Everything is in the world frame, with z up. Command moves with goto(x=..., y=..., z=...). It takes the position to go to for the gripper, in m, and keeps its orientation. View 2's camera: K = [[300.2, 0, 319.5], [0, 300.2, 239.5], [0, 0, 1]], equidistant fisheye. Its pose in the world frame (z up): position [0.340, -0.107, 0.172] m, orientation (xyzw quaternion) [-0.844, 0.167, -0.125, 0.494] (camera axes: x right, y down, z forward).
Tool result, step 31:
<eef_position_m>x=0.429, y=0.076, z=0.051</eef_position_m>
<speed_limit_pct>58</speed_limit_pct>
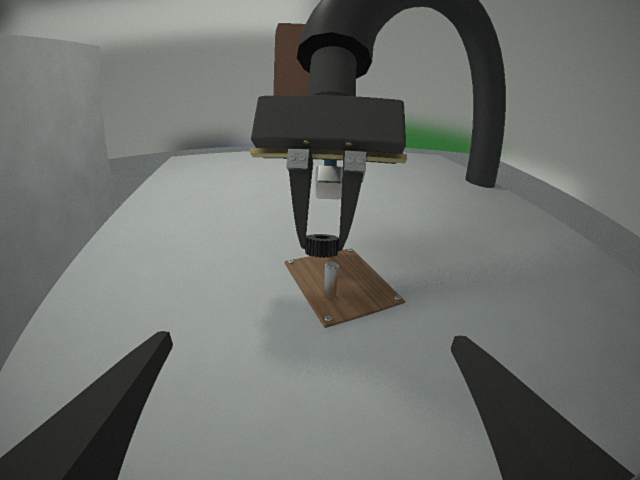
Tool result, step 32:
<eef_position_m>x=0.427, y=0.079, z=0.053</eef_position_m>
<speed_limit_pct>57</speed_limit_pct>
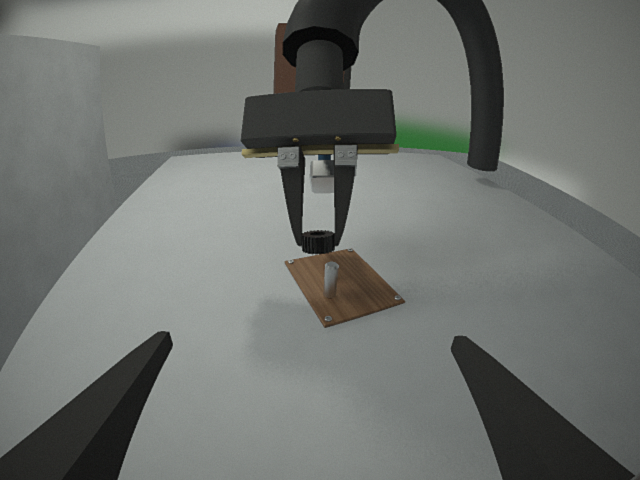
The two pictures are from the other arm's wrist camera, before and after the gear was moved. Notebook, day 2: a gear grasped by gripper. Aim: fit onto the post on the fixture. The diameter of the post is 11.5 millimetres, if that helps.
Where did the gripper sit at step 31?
x=0.429, y=0.076, z=0.051

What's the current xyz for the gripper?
x=0.427, y=0.079, z=0.053

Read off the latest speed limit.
57%
